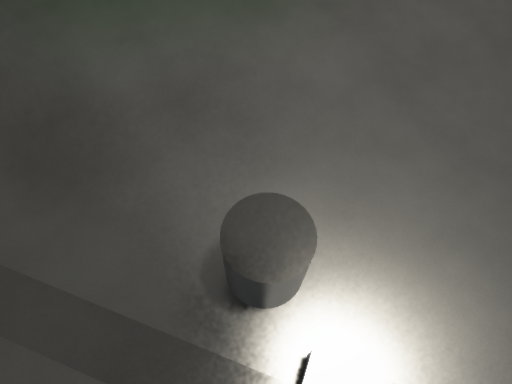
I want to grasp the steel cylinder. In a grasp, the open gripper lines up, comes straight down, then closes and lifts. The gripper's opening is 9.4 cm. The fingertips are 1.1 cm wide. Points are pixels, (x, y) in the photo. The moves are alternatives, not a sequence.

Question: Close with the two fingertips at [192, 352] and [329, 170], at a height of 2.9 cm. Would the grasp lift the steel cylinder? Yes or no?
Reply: Yes

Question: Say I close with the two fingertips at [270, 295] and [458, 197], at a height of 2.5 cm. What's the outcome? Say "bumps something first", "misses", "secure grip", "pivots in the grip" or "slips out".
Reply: bumps something first

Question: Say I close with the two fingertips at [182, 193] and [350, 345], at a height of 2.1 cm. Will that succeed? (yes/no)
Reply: yes

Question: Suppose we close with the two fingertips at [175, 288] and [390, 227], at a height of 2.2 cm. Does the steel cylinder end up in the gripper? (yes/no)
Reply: yes

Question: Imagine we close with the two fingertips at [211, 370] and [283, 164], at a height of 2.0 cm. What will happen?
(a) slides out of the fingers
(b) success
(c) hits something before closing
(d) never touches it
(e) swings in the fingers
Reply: b

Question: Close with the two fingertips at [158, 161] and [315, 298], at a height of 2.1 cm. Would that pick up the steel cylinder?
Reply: Yes

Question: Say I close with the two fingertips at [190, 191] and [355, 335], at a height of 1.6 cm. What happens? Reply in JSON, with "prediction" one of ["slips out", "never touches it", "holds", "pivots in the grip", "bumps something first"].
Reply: {"prediction": "holds"}
